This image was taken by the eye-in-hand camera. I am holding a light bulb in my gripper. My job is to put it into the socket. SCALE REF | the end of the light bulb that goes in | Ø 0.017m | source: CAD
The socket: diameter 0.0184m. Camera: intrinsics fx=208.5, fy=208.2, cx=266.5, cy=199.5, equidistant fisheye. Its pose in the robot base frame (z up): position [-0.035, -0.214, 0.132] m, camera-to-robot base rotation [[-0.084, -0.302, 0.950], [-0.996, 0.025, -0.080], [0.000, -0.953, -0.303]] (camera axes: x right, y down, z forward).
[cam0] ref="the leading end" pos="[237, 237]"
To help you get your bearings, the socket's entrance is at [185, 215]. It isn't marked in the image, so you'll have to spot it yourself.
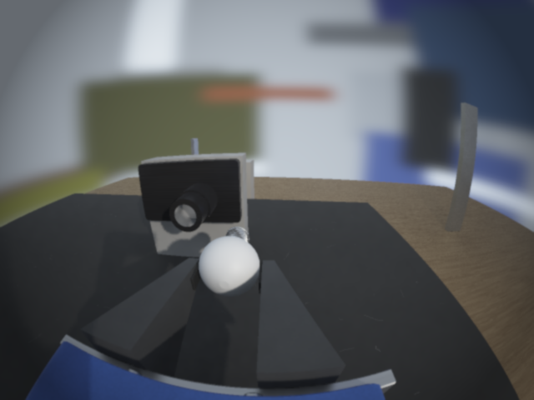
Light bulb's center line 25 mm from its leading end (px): [232, 255]
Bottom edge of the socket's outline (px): [186, 226]
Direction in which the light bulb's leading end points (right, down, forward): [0.00, -0.27, 0.96]
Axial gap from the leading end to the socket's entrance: 11.5 mm
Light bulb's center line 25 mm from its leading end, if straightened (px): [232, 256]
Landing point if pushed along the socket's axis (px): [239, 229]
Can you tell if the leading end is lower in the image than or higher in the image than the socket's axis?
Lower
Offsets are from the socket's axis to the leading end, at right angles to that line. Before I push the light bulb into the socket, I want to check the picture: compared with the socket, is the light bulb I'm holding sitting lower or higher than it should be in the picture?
lower
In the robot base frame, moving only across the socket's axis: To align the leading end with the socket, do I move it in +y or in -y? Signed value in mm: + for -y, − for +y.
-42.2
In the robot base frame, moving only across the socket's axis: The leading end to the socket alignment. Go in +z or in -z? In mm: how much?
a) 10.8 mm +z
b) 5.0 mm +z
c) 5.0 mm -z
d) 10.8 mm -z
a
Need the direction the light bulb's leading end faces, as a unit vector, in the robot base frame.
[1.00, -0.08, -0.03]
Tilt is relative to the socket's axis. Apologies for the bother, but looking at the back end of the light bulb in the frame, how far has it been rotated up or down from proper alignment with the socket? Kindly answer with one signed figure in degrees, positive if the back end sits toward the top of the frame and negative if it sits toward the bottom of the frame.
+2°
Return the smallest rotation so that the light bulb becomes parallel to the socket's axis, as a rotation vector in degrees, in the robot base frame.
[0, -2, 0]
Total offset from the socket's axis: 43.7 mm
